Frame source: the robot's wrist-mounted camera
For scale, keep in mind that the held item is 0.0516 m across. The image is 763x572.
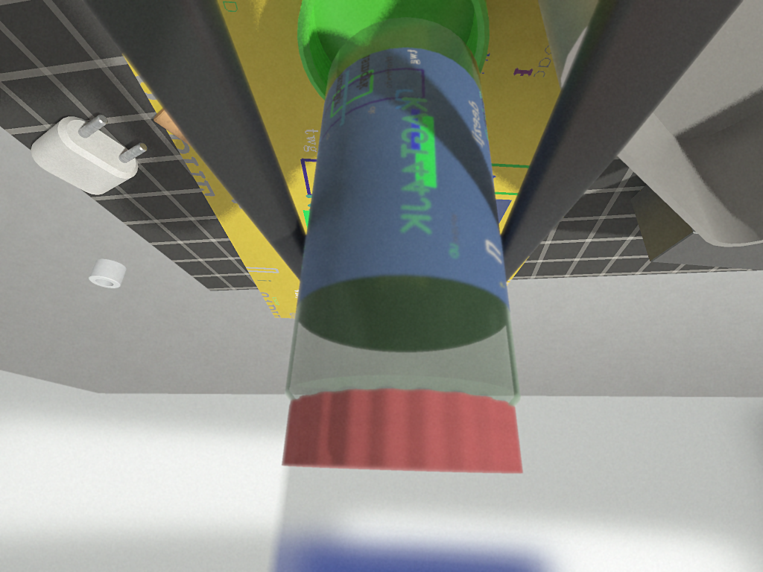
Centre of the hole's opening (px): [392, 53]
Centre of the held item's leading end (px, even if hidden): [402, 93]
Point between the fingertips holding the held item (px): [401, 279]
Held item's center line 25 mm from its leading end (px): [402, 147]
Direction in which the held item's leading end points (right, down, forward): [0.03, -0.90, 0.44]
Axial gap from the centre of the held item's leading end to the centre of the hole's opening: 14.1 mm
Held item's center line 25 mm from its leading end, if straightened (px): [402, 147]
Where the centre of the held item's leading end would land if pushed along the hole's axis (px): [403, 67]

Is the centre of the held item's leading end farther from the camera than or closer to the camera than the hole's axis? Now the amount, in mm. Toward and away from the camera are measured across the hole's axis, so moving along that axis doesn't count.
4.9 mm farther

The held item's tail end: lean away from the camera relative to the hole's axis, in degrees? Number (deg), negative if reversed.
0
